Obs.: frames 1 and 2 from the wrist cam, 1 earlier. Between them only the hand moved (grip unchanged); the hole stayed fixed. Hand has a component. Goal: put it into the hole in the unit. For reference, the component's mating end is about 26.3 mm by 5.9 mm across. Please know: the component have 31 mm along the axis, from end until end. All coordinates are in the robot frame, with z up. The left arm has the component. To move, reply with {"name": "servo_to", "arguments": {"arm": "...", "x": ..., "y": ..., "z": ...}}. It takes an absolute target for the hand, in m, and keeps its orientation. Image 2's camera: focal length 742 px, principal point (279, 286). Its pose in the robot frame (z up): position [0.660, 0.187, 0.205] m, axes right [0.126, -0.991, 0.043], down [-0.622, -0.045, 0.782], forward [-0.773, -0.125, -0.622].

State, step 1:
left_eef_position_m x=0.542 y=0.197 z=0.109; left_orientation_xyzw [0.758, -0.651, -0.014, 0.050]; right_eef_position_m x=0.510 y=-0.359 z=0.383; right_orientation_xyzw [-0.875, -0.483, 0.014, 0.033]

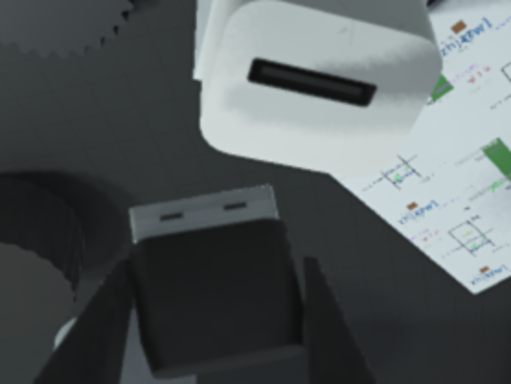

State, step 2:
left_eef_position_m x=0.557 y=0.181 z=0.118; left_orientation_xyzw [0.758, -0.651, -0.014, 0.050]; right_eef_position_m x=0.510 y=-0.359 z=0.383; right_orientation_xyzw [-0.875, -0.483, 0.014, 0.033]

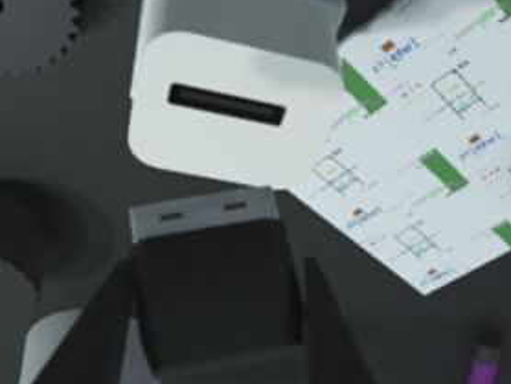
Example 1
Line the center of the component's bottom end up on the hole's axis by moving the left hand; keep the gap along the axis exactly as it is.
{"name": "servo_to", "arguments": {"arm": "left", "x": 0.551, "y": 0.176, "z": 0.118}}
